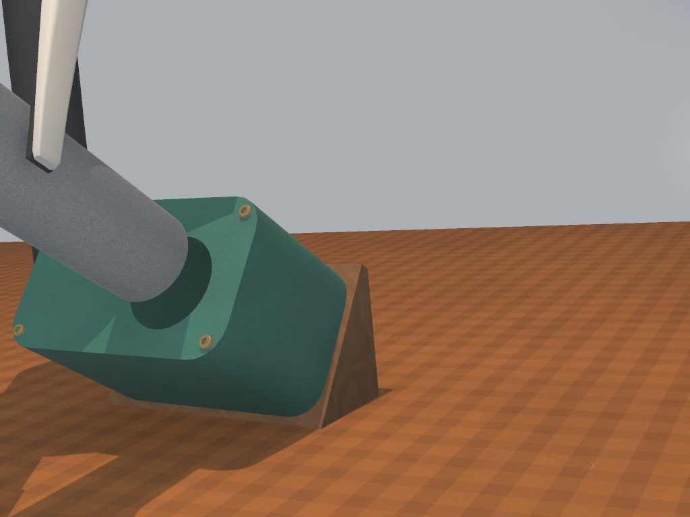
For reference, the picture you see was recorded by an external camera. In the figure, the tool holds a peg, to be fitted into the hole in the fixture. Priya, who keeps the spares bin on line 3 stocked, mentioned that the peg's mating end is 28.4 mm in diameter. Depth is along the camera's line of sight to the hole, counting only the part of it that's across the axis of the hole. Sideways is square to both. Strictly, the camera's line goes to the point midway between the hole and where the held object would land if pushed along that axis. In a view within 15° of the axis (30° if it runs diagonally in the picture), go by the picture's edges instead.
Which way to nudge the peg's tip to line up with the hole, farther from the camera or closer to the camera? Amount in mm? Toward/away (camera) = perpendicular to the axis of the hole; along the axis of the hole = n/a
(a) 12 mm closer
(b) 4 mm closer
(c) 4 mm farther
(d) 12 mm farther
b

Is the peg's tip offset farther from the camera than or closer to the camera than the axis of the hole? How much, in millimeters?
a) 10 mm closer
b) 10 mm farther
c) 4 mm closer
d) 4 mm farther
d

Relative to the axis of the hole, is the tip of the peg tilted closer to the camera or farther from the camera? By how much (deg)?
7 deg farther

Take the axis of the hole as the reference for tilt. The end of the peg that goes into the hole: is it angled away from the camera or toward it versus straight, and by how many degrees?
Away from the camera, 7°

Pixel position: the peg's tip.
(146, 256)

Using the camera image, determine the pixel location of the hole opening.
(170, 282)

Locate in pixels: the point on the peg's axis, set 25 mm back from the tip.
(94, 221)

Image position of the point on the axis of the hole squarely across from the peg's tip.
(149, 268)

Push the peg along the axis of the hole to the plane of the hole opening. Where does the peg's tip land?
(166, 270)
